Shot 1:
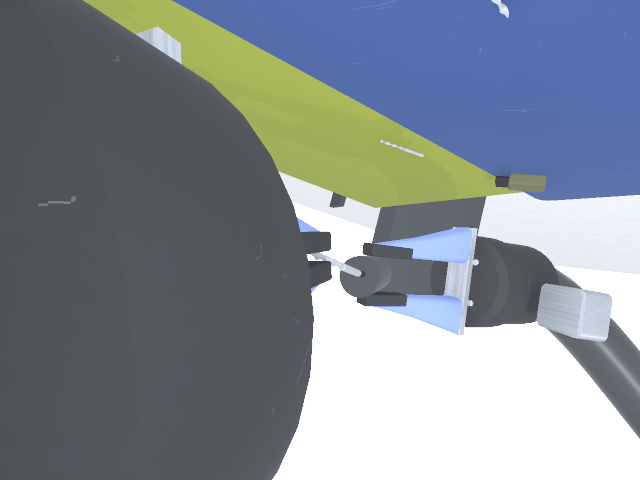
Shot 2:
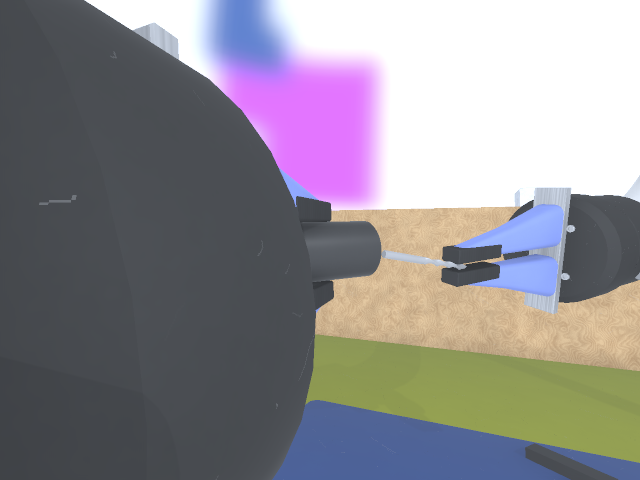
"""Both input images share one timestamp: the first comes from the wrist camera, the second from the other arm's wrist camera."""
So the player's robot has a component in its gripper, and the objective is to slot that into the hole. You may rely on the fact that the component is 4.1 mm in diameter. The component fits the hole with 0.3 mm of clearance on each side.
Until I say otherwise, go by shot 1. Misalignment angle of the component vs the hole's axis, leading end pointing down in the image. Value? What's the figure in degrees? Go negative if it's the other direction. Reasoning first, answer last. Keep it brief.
Leading end at (358, 273)
50 mm back along its center line: (326, 259)
If it were straight, that would be at (331, 281)
The difference has a component of 20.8 px up in the image
At about 2.1 px/mm, that's 20.8 / 2.1 = 9.9 mm
Its rear end leans asin(9.9 / 50) = 11° that way, so its leading end points down in the image
Answer: 11
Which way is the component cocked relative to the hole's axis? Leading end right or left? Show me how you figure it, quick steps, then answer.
Leading end at (358, 273)
50 mm back along its center line: (326, 259)
If it were straight, that would be at (331, 281)
The difference has a component of 5.3 px left
At about 1.97 px/mm, that's 5.3 / 1.97 = 2.7 mm
Its rear end leans asin(2.7 / 50) = 3° that way, so its leading end points right
Answer: Right
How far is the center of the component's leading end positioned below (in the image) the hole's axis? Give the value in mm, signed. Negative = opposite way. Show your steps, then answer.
Leading end at (358, 273), hole at (362, 274)
Gap along the axis ≈ 9.7 mm
Pushed straight in, it lands at (362, 272)
Its miss has a component of 1.9 px up in the image
Scale that way ≈ 1.54 px/mm
Offset = 1.9 / 1.54 = 1.2 mm
Answer: -1.2
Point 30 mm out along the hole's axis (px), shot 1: (348, 278)
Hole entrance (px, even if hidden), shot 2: (368, 252)
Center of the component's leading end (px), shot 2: (383, 254)
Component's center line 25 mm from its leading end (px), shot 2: (418, 259)
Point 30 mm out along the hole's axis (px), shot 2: (414, 249)
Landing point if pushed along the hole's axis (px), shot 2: (367, 255)
